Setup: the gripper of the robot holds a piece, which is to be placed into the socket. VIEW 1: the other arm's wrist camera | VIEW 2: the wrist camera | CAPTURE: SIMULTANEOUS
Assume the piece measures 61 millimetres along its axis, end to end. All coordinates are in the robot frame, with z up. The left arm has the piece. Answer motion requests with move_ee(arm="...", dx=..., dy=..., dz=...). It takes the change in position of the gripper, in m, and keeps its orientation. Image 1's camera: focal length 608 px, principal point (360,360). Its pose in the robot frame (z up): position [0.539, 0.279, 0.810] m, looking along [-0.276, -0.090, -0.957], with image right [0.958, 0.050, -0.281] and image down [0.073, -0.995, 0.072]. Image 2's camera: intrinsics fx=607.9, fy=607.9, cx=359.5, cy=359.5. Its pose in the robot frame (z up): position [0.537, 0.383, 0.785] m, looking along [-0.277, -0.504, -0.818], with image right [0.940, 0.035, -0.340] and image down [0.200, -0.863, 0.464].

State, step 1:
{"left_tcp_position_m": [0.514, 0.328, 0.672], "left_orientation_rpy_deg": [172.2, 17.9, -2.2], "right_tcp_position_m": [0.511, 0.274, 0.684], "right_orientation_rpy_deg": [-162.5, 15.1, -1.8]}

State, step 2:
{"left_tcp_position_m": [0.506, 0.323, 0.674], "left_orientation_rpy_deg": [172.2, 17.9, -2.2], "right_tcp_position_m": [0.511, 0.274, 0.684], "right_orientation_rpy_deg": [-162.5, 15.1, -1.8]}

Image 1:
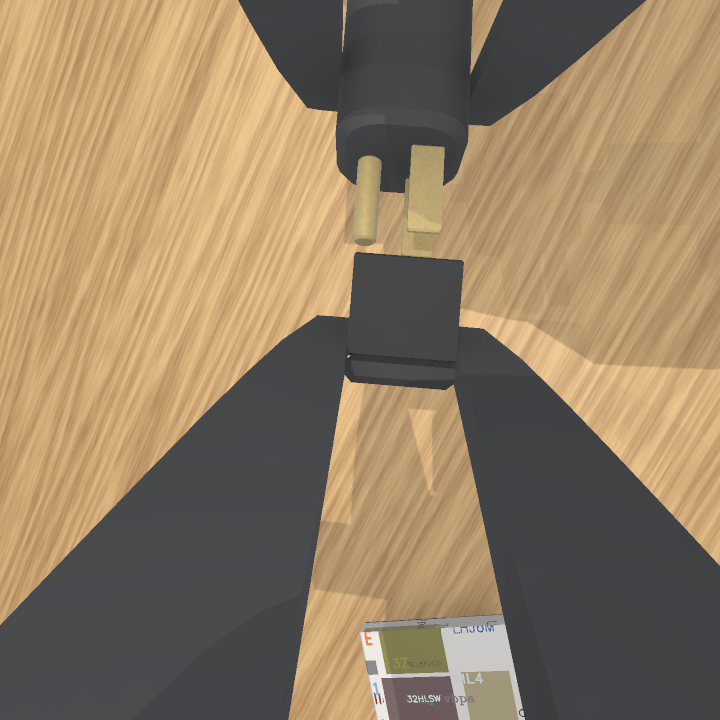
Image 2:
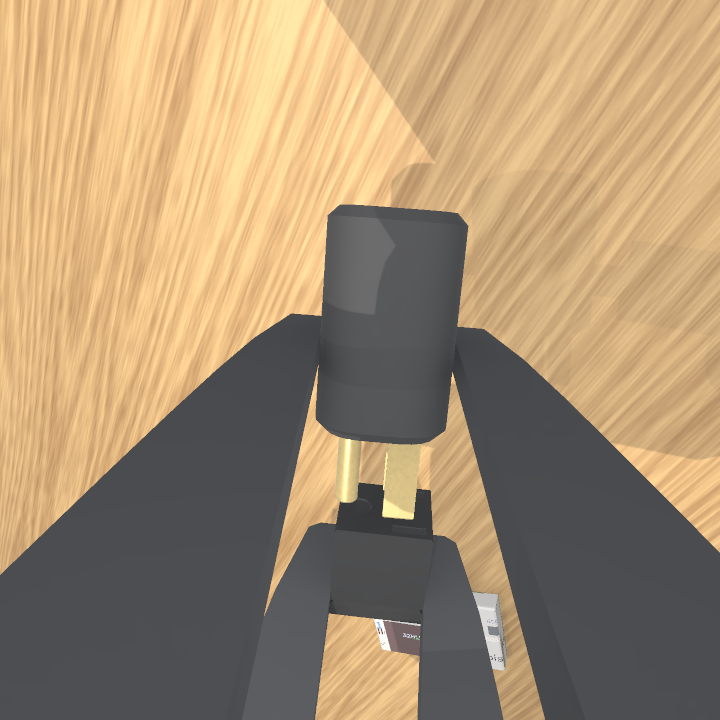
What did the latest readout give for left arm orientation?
[172.2, 17.9, -2.2]

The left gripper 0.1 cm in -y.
move_ee(arm="left", dx=0.000, dy=-0.001, dz=0.000)

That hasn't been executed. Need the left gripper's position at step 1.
[0.514, 0.328, 0.672]
